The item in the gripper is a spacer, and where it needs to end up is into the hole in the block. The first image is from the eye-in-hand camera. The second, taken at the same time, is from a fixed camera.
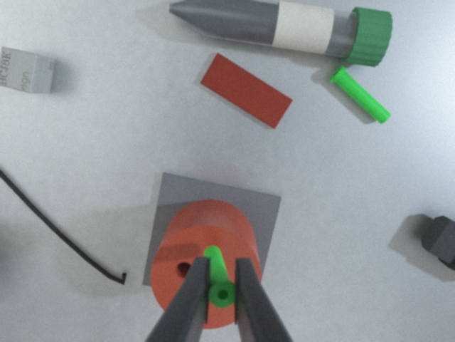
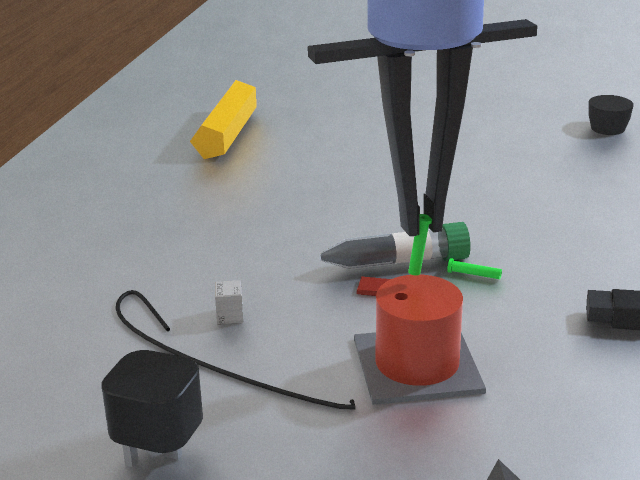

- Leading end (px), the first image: [212, 253]
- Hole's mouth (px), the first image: [184, 270]
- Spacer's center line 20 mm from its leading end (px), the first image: [218, 276]
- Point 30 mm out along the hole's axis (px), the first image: [174, 308]
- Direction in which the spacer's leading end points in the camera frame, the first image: [-0.14, -0.18, 0.97]
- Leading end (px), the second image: [414, 272]
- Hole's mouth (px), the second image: [401, 296]
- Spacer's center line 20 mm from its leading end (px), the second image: [420, 239]
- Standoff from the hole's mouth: 7 mm
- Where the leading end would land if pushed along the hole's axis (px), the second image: [414, 283]
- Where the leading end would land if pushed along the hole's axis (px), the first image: [212, 247]
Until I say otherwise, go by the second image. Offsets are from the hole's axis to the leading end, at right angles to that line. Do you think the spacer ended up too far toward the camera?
No
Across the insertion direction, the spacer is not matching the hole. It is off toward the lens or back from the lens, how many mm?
Back from the lens, 14 mm.
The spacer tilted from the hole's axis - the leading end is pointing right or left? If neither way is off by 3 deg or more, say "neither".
Left
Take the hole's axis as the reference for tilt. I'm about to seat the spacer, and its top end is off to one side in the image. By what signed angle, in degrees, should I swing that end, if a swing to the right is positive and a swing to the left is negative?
-7°
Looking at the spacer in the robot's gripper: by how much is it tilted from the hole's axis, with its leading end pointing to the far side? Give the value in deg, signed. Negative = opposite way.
-3
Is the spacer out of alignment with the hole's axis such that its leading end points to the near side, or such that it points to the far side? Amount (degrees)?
Near side, 3 deg
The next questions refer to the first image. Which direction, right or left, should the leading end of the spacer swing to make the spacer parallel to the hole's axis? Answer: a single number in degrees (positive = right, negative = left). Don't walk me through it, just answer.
8
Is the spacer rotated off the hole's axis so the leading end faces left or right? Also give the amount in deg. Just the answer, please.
Left, 8 deg
